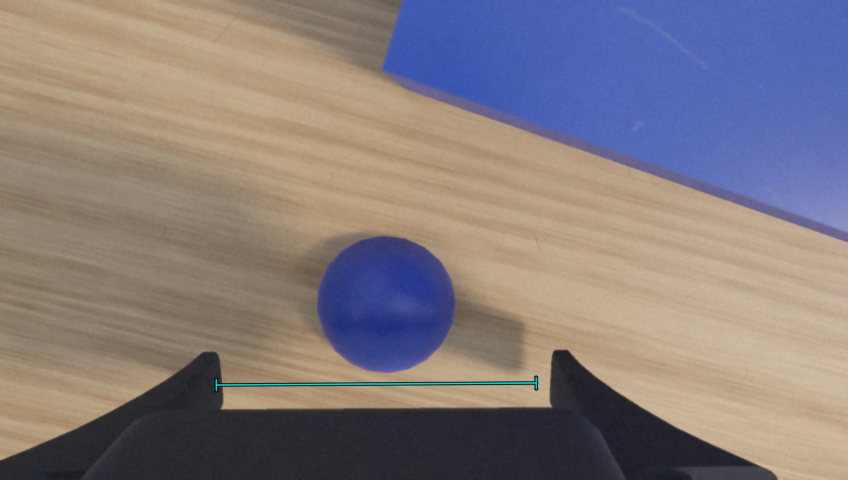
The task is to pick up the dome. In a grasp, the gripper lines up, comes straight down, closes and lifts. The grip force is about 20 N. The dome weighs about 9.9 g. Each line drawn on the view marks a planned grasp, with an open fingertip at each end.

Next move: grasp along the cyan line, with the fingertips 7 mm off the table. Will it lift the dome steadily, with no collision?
No.
